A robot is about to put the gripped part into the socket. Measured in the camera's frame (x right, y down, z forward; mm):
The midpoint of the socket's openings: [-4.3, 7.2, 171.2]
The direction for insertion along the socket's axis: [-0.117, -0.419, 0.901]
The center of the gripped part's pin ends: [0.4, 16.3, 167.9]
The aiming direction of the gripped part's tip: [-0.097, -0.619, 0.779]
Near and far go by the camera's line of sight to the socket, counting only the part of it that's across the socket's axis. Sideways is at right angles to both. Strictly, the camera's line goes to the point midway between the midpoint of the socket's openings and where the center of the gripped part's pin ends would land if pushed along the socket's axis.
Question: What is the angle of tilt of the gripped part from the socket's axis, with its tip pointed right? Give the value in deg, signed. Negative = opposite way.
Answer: 3

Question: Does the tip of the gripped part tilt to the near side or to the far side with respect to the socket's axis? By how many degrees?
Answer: 13 degrees to the near side

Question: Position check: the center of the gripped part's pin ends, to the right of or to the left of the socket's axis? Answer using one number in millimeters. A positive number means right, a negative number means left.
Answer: 2

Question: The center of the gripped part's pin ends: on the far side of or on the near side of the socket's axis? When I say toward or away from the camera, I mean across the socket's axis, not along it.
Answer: far side
